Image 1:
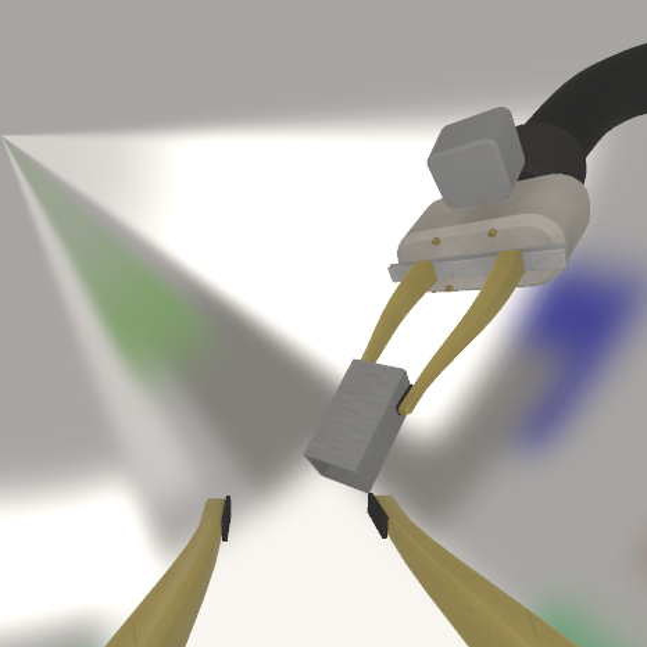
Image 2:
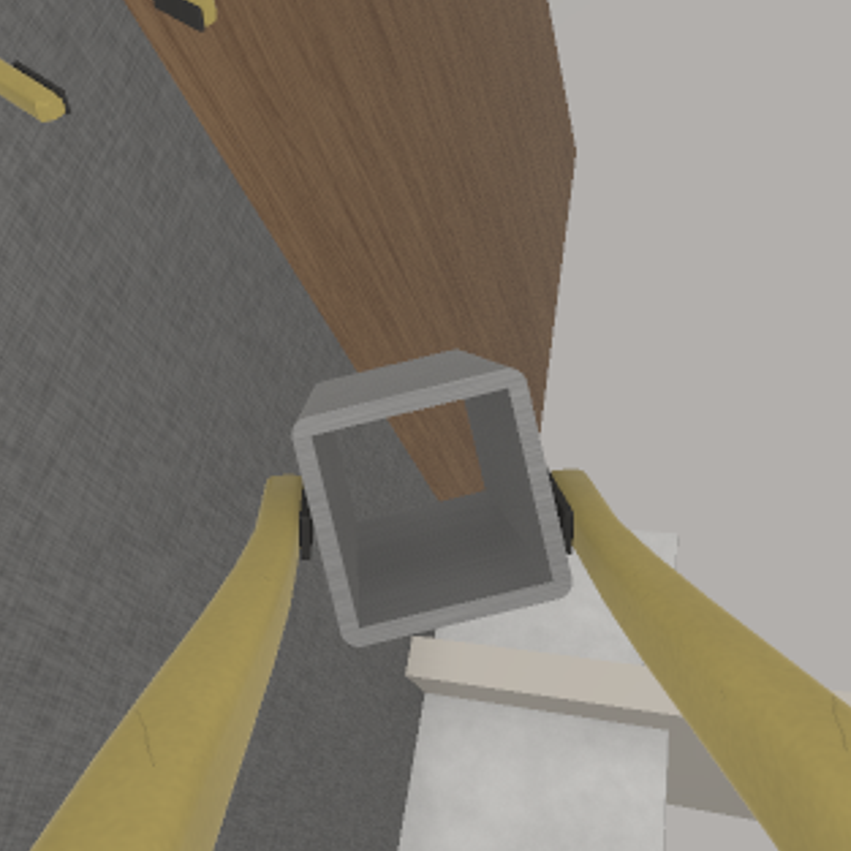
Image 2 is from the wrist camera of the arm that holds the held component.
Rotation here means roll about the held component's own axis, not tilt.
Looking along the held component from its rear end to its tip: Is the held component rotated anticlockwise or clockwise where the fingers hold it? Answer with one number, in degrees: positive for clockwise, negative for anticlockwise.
-12.7

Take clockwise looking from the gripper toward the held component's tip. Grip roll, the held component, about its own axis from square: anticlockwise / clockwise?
anticlockwise

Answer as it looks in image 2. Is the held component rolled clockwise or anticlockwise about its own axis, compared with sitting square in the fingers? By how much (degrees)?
12.7° anticlockwise

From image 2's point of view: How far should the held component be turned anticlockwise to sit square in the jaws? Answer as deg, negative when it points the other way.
-12.7
